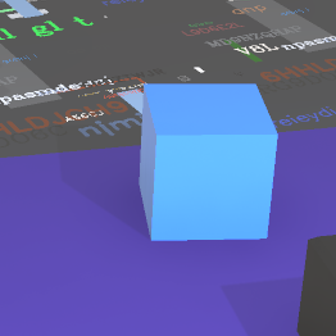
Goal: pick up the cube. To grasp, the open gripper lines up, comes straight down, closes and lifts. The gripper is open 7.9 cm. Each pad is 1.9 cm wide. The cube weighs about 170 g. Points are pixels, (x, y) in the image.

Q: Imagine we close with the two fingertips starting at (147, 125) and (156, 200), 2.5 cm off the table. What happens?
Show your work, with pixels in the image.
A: Way in: clear.
The fingers overlap it by 3.2 cm from their tips.
Width at the pads: 5.6 cm
Once gripped, the pads press on it head-on.
Weight: about 170 g
Center of mass: (204, 160), 2.6 cm horizontally from the middle of where it's gripped
The pads can hold that.
Answer: It's held firmly, and lifts cleanly.
